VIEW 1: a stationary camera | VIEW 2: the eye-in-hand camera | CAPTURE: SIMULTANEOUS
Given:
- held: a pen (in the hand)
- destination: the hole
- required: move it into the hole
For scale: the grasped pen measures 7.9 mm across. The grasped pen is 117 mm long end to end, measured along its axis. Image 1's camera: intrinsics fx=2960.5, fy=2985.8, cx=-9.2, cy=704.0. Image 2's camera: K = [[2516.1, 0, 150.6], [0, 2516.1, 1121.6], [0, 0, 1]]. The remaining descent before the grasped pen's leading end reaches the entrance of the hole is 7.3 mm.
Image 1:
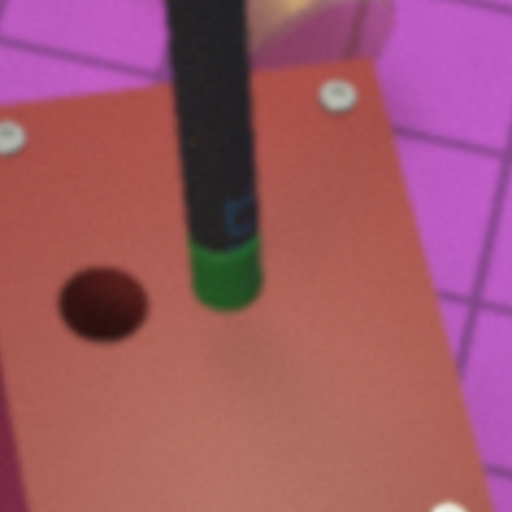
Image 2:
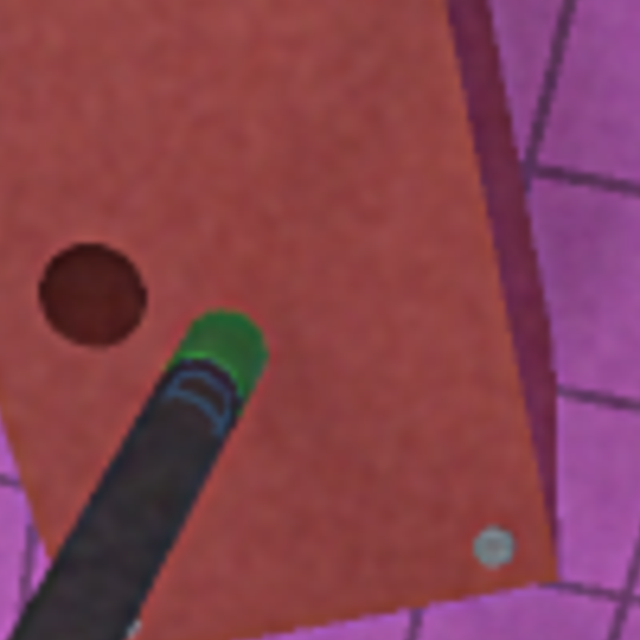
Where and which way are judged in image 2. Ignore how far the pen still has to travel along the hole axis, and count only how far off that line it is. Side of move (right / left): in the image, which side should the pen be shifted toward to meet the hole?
Left
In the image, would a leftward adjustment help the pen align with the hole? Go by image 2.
Yes
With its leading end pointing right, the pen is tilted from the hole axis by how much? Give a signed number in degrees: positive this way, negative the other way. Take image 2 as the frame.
+8
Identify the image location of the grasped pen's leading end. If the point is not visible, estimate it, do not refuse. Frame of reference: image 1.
(228, 287)
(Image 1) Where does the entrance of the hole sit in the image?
(103, 304)
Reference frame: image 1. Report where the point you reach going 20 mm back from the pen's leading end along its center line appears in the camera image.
(219, 174)
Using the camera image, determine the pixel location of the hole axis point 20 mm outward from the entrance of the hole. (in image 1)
(112, 198)
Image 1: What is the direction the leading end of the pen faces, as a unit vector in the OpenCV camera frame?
[0.12, 0.45, 0.88]
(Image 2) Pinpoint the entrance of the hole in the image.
(92, 296)
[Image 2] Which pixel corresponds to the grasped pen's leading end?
(227, 346)
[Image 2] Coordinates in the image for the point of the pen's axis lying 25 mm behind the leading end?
(161, 466)
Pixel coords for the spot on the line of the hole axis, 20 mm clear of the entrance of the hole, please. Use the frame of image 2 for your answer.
(63, 389)
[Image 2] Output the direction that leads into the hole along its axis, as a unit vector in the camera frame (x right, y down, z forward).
[0.11, -0.66, 0.75]
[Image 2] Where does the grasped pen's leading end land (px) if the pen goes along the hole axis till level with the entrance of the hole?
(234, 313)
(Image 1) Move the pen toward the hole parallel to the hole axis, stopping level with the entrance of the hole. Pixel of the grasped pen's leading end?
(222, 325)
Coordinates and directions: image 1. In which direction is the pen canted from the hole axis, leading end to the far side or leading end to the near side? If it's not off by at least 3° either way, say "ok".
ok
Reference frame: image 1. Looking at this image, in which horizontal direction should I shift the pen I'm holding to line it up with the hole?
To the left.
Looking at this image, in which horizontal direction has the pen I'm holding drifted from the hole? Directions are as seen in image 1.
To the right.
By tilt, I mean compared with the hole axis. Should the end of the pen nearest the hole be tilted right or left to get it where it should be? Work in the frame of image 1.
left
